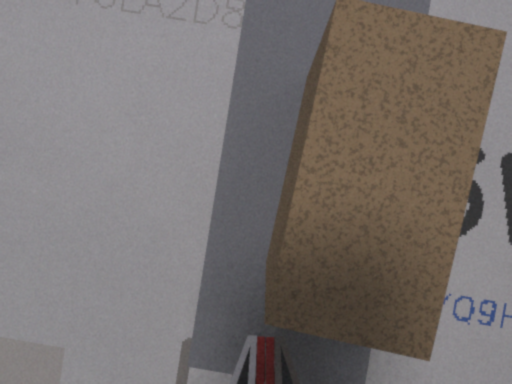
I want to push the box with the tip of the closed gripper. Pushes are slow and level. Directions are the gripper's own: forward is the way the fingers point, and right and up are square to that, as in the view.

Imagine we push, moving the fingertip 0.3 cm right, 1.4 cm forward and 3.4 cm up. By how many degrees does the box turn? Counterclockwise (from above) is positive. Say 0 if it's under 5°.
-12
